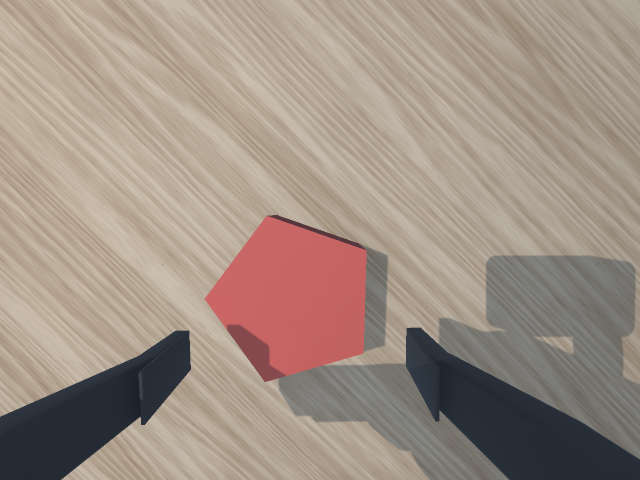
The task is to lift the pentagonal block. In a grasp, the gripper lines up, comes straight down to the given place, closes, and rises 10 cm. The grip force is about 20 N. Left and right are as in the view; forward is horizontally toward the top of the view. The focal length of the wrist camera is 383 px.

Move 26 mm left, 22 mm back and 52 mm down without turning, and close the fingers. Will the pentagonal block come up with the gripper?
No

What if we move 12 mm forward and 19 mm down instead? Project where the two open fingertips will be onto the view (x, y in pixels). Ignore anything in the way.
(205, 307) and (396, 304)

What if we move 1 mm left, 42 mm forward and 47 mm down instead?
(219, 231) and (383, 229)
